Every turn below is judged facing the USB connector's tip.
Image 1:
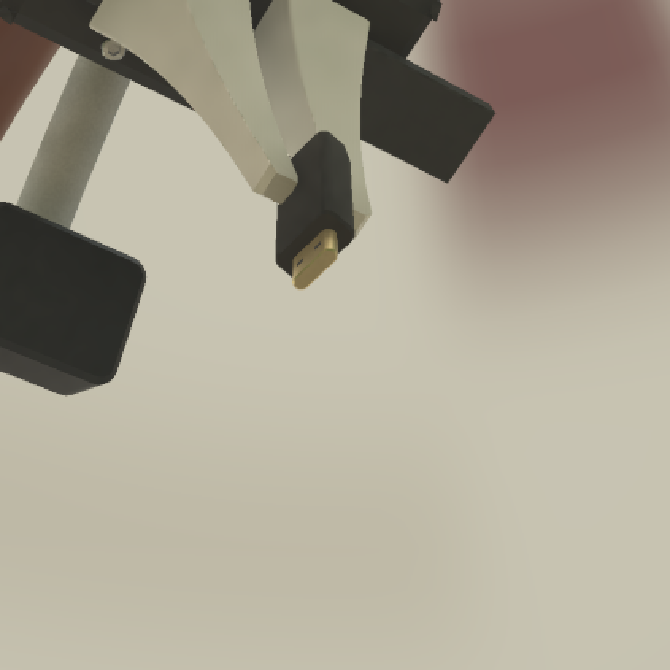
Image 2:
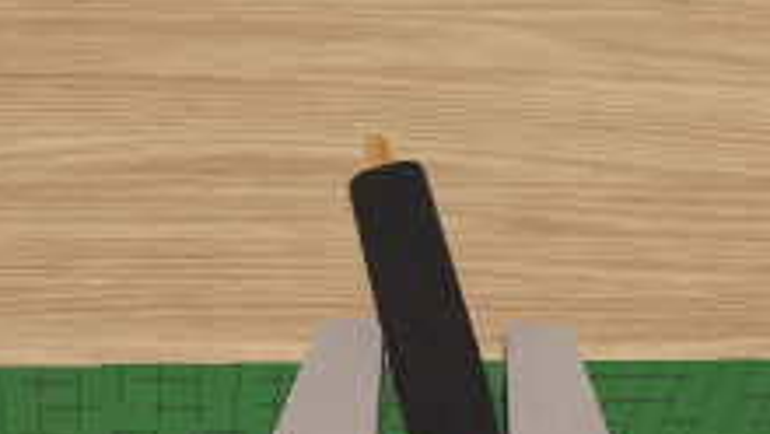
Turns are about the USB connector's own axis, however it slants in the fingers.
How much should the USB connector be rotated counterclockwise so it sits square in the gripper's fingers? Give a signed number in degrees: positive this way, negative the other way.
11
